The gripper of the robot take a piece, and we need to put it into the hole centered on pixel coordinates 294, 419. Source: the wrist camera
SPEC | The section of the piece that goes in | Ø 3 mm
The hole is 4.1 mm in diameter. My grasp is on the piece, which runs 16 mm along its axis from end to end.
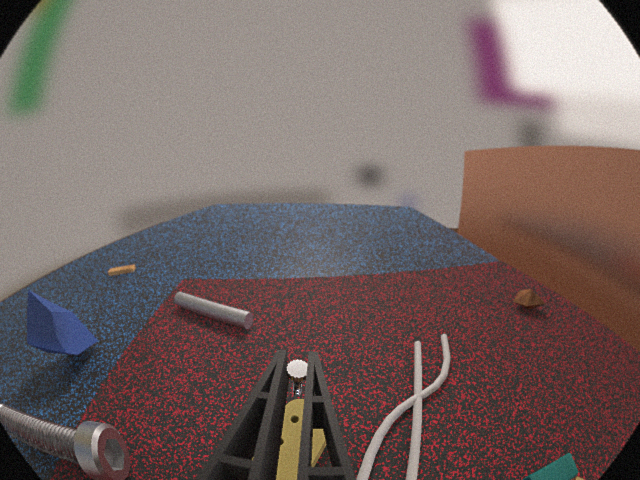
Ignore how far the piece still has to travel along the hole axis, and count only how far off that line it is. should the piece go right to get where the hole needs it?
no

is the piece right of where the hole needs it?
yes

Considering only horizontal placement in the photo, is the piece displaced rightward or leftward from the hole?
It's displaced rightward.

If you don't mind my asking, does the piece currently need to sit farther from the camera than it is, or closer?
farther

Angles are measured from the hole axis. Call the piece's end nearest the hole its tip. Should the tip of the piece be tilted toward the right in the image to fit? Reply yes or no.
yes

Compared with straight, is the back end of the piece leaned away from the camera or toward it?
Toward the camera

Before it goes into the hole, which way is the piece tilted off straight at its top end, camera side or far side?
Camera side

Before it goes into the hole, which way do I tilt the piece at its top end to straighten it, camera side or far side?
Far side
